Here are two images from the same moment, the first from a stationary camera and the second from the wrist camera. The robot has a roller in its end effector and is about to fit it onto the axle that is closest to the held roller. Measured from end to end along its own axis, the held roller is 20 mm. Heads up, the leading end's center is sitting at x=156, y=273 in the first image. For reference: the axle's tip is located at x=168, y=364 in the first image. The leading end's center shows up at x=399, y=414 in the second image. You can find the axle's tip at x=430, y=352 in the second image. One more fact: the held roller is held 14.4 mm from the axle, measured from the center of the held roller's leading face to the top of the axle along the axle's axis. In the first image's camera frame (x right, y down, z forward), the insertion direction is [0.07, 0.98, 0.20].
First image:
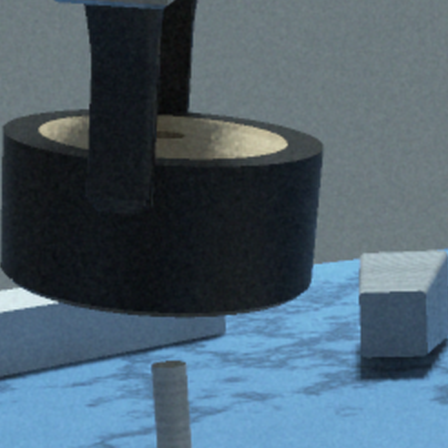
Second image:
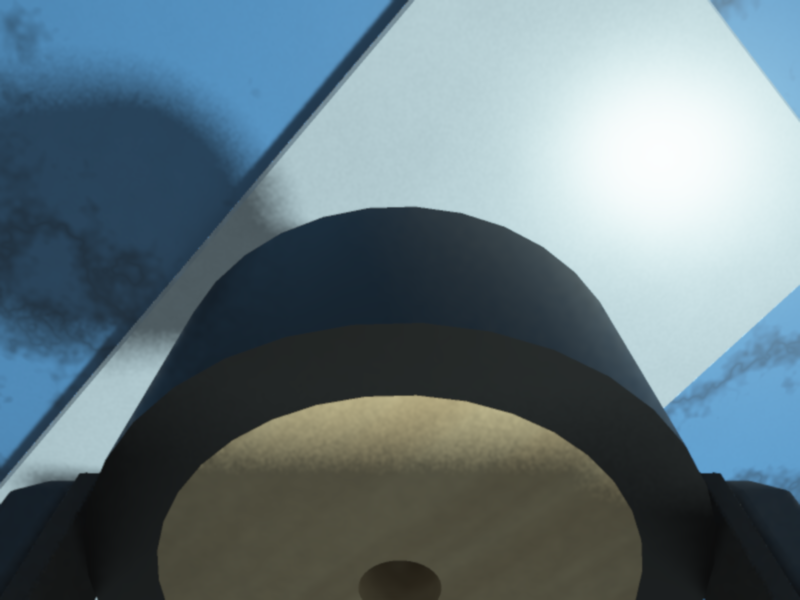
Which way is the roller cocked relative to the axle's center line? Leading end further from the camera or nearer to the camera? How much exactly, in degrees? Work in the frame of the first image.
further, 7.4 degrees
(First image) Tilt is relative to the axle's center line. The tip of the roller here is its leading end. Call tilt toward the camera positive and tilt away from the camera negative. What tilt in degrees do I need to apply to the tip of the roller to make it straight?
+7.4°
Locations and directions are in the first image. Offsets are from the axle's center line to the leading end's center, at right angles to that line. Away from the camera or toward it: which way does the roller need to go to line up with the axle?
away
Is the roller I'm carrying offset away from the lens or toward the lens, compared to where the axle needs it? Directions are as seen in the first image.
It's offset toward the lens.
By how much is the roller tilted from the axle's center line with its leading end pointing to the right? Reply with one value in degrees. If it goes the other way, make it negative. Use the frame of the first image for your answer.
-7.0
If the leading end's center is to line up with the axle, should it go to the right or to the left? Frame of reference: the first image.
right
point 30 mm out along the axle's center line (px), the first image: x=154, y=160
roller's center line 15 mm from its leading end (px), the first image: x=161, y=168
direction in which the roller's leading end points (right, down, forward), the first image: [-0.06, 0.95, 0.32]
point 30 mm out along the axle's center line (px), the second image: x=492, y=516
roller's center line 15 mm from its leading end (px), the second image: x=399, y=535
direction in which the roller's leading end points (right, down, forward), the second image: [0.00, -0.47, 0.88]
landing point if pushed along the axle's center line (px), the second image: x=386, y=353
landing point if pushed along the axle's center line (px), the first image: x=163, y=372
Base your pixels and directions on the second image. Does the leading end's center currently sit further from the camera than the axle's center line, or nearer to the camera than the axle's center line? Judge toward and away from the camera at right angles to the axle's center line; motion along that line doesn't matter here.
nearer
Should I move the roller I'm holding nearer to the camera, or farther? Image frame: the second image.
I should move it farther.
